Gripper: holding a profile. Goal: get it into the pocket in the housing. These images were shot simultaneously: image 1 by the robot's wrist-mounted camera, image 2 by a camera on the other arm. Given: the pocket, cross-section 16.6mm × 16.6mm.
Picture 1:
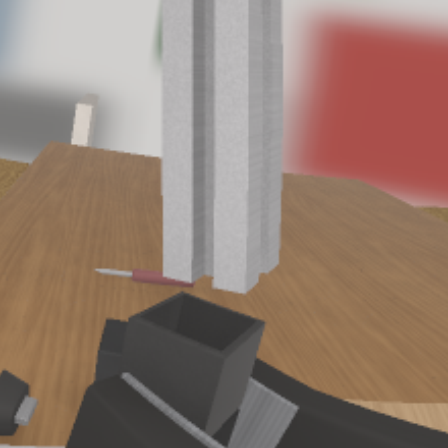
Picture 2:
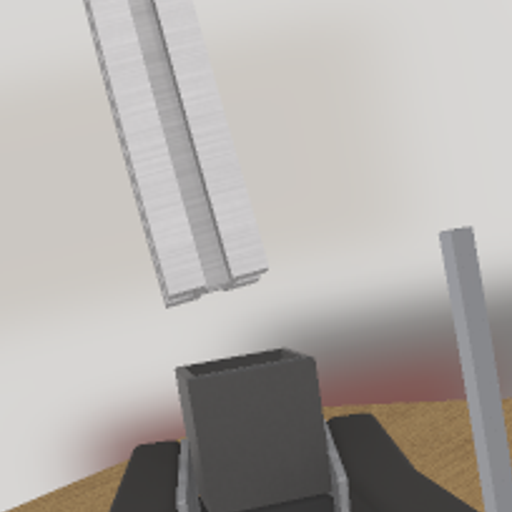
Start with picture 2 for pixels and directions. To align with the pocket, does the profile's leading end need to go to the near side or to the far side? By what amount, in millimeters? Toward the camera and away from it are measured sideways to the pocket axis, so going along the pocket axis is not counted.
Far side, 3.3 mm

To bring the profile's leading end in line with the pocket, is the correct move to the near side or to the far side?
Far side

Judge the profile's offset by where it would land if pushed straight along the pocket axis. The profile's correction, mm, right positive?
2.1 mm

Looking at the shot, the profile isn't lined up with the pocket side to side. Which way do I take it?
Right

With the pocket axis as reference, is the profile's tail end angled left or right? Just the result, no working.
Left

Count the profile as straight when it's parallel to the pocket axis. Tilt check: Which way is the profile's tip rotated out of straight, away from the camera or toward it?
The tip is rotated 8° toward the camera.

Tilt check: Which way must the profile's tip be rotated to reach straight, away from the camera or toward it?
The tip must be rotated 8° away from the camera.
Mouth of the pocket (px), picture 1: [200, 319]
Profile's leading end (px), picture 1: [223, 270]
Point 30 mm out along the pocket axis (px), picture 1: [234, 167]
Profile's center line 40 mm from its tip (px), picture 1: [224, 38]
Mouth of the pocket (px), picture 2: [240, 361]
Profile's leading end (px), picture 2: [215, 288]
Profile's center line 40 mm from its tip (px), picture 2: [148, 51]
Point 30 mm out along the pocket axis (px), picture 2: [212, 171]
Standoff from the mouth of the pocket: 12.0 mm
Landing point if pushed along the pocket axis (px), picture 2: [227, 366]
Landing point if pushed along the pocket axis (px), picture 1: [209, 329]

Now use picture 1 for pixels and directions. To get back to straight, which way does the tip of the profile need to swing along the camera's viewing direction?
Toward the camera

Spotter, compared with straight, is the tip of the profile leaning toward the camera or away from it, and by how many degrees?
Away from the camera, 3°
